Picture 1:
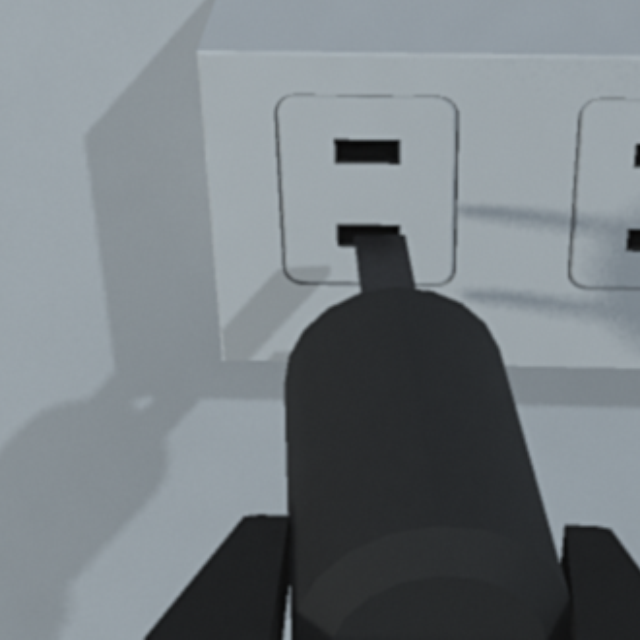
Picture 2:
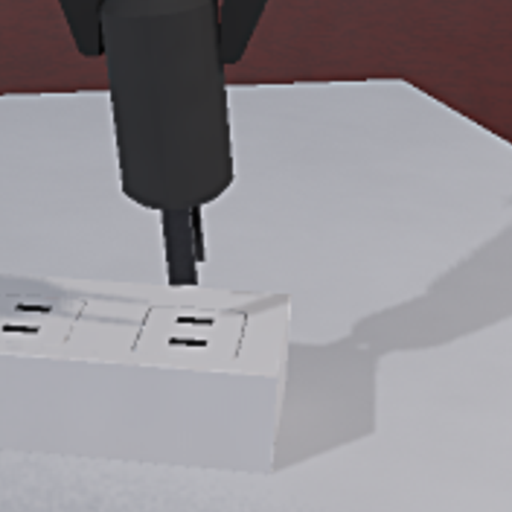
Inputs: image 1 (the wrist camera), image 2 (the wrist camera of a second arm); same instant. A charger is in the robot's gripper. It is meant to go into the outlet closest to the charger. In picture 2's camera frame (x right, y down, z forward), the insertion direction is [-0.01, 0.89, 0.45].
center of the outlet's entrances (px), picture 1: [367, 194]
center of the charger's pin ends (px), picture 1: [379, 284]
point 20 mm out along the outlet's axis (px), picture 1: [358, 281]
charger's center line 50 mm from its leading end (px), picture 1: [420, 552]
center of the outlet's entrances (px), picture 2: [191, 331]
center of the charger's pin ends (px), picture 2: [187, 273]
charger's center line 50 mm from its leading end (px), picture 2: [164, 53]
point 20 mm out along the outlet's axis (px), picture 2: [194, 247]
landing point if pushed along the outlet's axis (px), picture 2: [186, 320]
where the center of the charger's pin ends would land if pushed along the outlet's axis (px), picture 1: [383, 234]

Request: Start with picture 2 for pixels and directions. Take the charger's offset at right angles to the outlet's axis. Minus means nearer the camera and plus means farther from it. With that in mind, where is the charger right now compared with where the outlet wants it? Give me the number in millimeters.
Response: +6.2 mm

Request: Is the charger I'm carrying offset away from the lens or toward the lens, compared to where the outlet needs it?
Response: It's offset away from the lens.

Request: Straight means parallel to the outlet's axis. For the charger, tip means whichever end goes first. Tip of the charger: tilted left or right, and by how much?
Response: Right by 7.5°

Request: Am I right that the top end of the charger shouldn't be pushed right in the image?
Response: No

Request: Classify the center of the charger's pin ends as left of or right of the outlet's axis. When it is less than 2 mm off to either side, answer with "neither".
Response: neither

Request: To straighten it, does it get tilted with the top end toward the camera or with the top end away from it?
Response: Top away

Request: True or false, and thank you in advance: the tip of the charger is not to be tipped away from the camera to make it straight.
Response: True
